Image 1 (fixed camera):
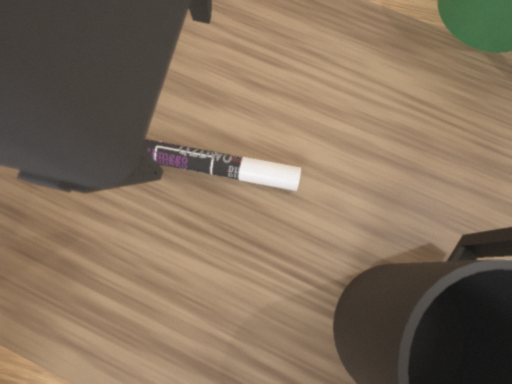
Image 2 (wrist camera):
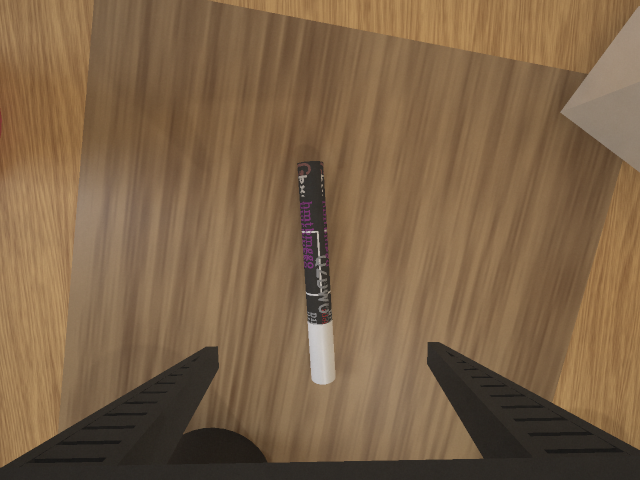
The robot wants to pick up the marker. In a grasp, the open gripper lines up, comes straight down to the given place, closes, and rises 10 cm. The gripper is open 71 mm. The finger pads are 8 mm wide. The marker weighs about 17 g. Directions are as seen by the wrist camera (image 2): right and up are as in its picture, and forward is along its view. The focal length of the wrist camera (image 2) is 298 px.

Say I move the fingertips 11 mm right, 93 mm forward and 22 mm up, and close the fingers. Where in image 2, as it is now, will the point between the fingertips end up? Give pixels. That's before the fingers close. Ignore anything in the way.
(338, 266)

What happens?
It's held firmly, and lifts cleanly.
